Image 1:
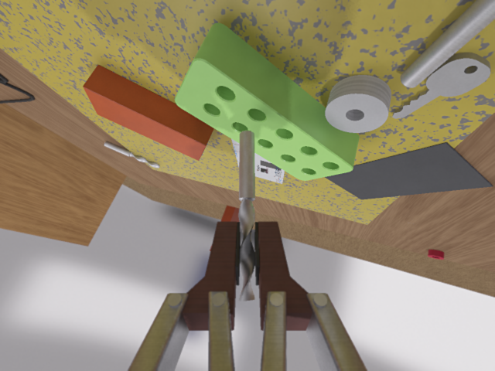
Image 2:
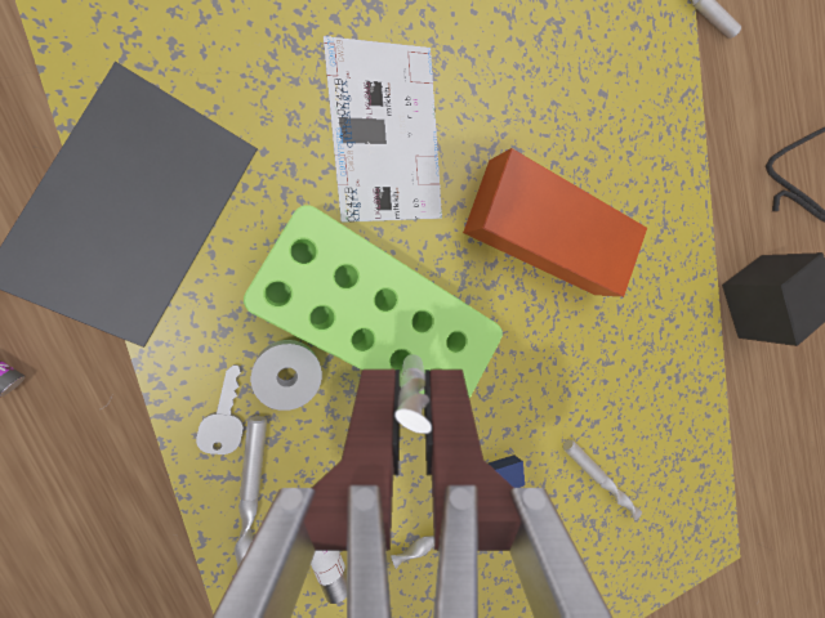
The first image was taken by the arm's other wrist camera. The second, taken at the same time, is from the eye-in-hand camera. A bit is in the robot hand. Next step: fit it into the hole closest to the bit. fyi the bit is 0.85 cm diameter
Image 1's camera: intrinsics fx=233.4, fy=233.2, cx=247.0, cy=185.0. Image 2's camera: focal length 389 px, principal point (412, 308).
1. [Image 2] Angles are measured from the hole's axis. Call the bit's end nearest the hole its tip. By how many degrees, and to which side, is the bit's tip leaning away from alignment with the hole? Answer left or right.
19 degrees, right
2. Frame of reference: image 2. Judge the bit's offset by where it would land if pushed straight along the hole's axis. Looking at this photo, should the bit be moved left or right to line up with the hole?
It should be moved left.
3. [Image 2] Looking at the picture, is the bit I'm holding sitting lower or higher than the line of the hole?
higher
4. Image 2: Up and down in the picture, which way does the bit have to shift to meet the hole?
Down
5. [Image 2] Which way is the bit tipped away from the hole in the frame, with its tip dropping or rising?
dropping
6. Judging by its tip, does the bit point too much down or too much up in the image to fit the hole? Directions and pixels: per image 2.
down
